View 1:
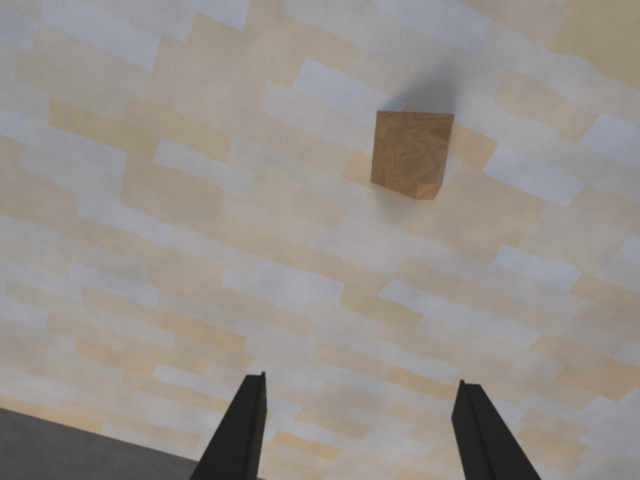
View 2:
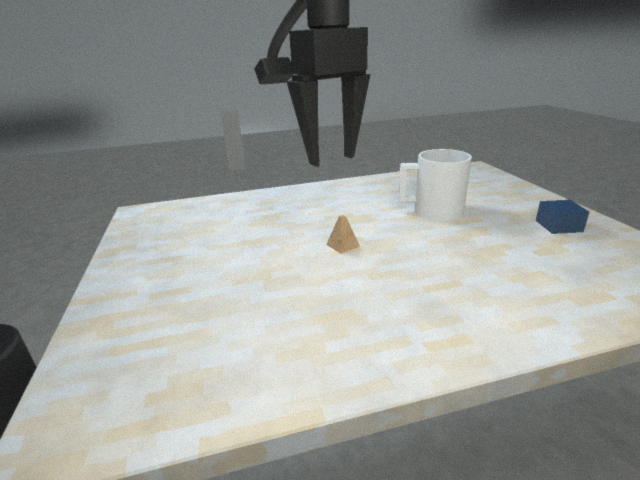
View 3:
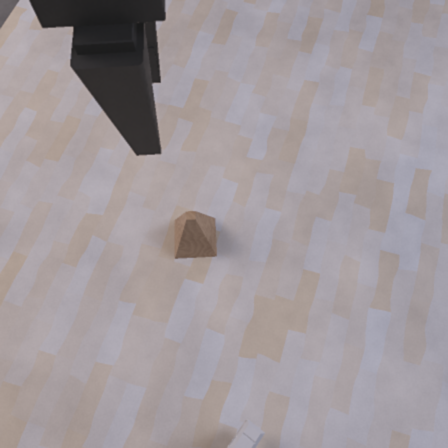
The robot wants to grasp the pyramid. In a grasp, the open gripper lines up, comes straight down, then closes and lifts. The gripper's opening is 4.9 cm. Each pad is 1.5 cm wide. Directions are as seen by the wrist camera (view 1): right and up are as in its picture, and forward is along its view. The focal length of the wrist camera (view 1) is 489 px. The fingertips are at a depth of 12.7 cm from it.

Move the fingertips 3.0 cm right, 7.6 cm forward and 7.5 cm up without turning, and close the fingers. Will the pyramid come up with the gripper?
Yes.
